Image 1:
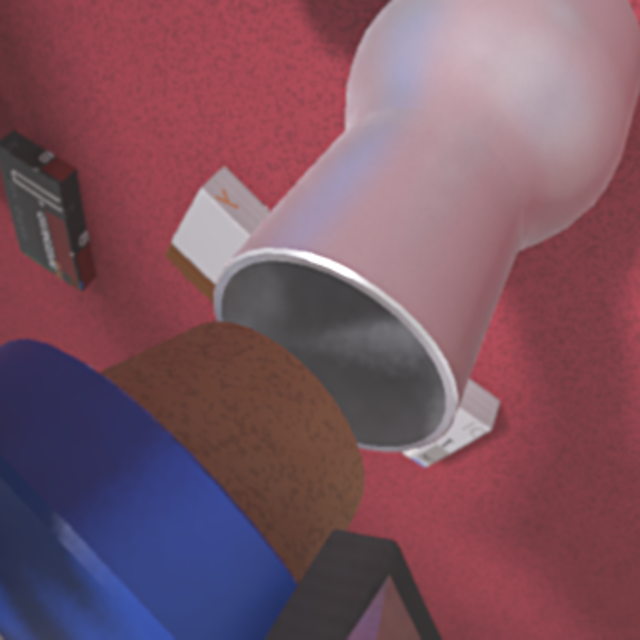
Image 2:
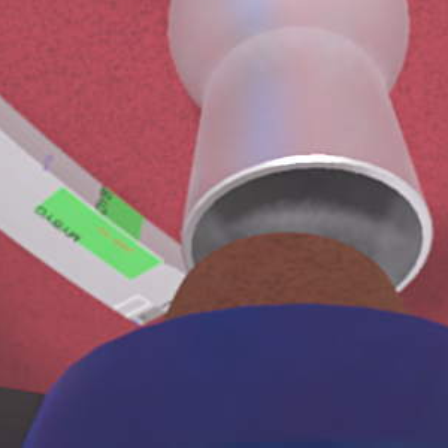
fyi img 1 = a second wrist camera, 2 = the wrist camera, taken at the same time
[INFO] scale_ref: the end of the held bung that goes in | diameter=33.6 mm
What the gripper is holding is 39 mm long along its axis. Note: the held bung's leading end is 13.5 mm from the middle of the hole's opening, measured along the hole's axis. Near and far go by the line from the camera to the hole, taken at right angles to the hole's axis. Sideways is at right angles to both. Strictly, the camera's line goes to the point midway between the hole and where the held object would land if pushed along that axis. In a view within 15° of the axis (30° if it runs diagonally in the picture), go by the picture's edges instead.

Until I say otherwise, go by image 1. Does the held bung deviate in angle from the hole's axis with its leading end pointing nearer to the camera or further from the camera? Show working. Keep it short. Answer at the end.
If it were straight, the held bung would be seen about 63° from end-on
It's seen about 52° from end-on
Its back end leans 63 - 52 = 11° nearer to the camera, so its leading end points further from the camera
So: further

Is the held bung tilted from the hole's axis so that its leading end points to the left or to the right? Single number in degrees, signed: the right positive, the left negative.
+12

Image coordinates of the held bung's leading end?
(261, 432)

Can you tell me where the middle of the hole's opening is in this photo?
(327, 364)

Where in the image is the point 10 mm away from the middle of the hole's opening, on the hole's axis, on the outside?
(297, 419)

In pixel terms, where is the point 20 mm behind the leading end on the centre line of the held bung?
(166, 528)

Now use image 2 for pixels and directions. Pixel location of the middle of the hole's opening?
(308, 255)

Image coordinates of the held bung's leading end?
(286, 329)

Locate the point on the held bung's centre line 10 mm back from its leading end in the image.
(287, 382)

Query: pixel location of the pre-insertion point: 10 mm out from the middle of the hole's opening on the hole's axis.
(312, 310)

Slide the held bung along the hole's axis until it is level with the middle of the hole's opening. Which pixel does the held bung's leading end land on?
(283, 252)

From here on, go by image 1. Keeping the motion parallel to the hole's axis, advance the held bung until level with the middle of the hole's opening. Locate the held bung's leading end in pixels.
(303, 357)
